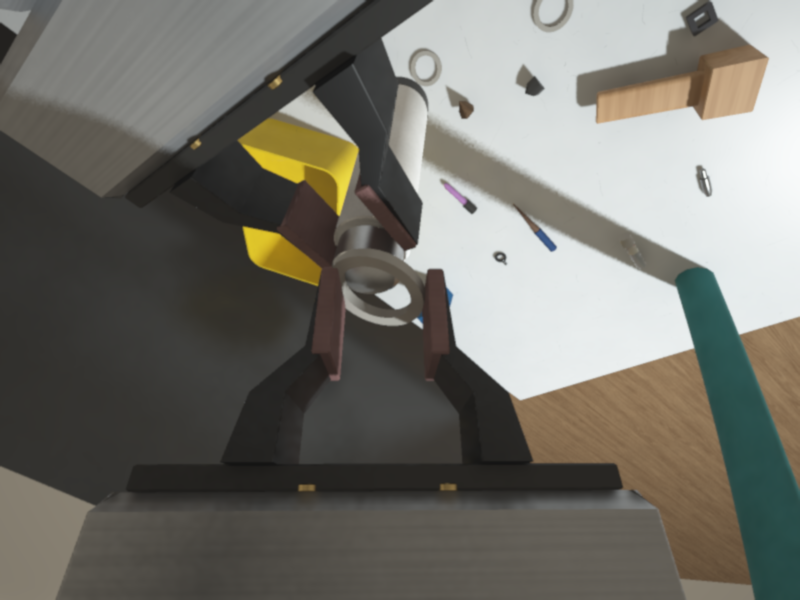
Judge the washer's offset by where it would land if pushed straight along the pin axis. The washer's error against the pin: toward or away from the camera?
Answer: Toward
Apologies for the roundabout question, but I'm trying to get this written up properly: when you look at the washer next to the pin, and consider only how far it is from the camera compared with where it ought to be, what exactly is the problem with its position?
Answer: It's too close to the camera
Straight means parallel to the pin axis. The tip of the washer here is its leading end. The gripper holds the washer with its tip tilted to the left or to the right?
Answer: The tip is tilted to the right.
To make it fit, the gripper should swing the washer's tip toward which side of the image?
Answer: Left
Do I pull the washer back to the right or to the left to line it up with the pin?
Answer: left
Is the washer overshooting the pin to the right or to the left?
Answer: right
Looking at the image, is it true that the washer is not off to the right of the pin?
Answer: No
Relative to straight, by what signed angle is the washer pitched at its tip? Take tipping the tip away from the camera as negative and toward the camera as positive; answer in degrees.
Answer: -4°
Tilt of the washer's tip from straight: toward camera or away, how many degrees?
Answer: Away, 4°
